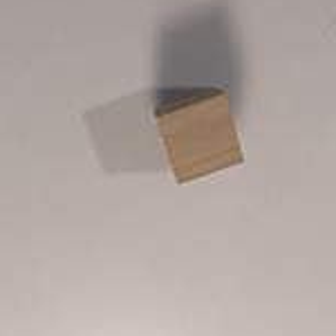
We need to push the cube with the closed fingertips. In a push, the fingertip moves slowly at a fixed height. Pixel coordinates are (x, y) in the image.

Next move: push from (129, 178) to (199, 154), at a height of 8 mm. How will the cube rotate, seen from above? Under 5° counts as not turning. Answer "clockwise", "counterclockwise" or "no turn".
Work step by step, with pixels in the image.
In the image, it goes mostly right.
The center of mass is at (197, 134).
The push's line passes below the center of mass.
Pushing right, below the center of mass, turns it counterclockwise.
Answer: counterclockwise
